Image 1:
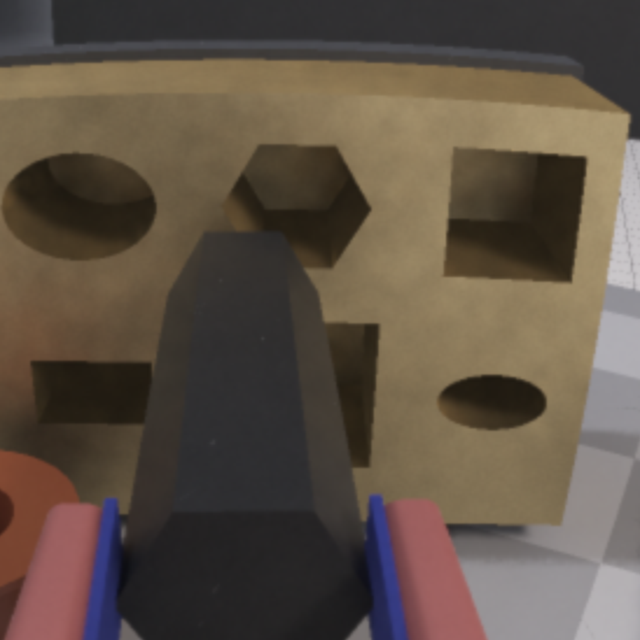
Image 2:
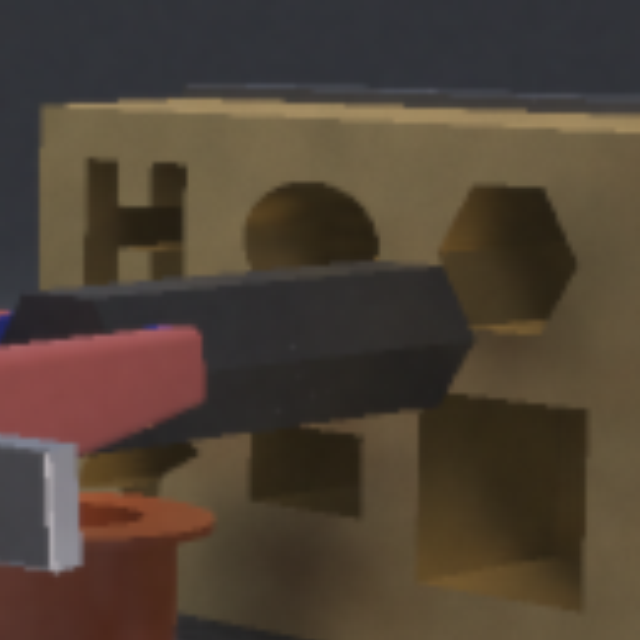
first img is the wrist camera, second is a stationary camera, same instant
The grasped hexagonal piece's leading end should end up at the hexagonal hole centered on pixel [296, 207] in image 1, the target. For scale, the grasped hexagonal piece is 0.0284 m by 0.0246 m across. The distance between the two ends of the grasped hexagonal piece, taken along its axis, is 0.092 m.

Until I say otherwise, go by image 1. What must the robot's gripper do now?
Tilt the grasped hexagonal piece's rear end 3 deg left, pivoting on its tip. Shift the grasped hexagonal piece 8.9 mm right and 13.5 mm to the near side. Then guide it straight in.
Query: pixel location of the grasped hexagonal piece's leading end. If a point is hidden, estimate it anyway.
(243, 292)
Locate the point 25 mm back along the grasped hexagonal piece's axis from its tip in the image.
(243, 347)
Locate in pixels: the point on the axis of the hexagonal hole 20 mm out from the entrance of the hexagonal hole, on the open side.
(296, 239)
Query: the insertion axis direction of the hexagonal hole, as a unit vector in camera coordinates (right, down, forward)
[0.06, -0.55, 0.83]
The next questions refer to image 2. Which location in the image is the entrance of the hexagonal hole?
(506, 259)
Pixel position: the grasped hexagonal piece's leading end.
(406, 333)
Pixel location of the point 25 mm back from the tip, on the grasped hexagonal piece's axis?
(318, 343)
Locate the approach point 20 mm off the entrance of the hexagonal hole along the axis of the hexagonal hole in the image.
(433, 266)
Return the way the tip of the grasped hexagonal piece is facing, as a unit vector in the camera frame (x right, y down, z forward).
[0.77, -0.07, 0.63]
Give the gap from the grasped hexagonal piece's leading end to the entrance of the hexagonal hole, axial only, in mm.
14.3
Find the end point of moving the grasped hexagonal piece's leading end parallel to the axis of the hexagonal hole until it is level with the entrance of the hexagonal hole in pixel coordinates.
(458, 327)
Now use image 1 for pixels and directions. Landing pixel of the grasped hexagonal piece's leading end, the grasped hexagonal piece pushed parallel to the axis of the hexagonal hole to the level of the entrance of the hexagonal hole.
(246, 266)
